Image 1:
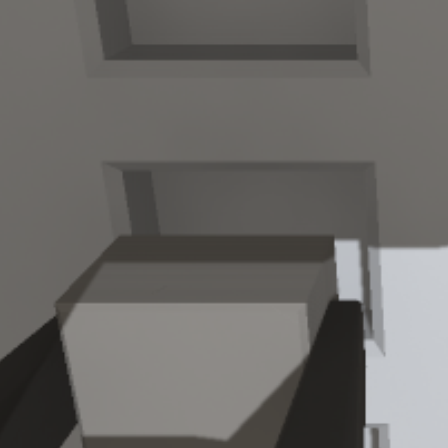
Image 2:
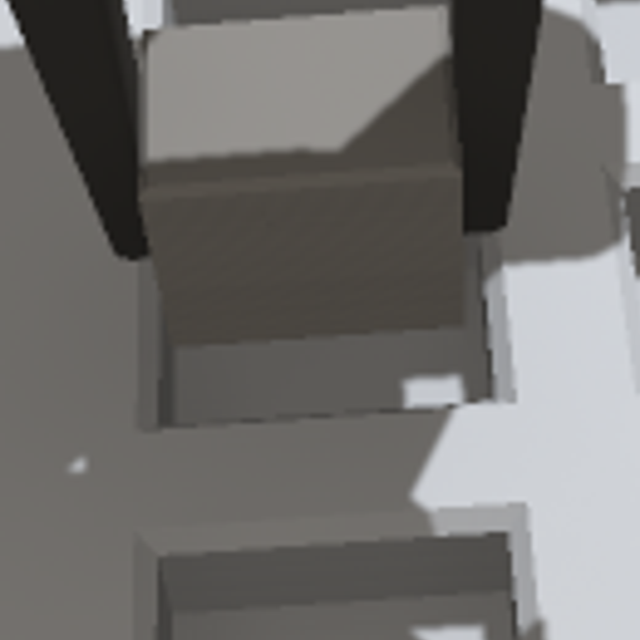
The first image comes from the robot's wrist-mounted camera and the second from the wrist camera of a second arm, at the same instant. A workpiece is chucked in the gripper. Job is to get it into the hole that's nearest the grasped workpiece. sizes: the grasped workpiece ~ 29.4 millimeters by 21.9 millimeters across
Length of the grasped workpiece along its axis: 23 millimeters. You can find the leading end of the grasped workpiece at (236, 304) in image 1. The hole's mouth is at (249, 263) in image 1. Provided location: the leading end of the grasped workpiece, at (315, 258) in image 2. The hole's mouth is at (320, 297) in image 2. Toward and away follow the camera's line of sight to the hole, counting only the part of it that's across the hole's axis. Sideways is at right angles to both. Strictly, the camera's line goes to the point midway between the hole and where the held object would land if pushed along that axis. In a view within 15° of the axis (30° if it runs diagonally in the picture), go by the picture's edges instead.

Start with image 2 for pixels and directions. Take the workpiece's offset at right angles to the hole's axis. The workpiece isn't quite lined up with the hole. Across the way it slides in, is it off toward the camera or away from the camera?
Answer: toward
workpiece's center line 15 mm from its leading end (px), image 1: (208, 355)
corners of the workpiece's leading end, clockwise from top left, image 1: (128, 238), (329, 238), (338, 366), (149, 366)
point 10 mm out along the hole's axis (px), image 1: (232, 292)
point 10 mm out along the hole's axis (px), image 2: (313, 235)
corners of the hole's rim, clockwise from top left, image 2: (157, 211), (476, 187), (496, 389), (155, 414)
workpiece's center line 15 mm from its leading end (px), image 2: (303, 155)
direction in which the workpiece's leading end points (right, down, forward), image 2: [0.07, 0.52, 0.85]
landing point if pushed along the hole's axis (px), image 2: (322, 315)
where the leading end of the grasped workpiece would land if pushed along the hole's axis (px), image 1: (251, 278)
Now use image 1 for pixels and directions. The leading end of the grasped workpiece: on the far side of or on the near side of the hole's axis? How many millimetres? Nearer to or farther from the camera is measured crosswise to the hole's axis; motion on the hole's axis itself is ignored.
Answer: 2 mm to the far side
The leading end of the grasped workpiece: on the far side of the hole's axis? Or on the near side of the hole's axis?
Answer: far side
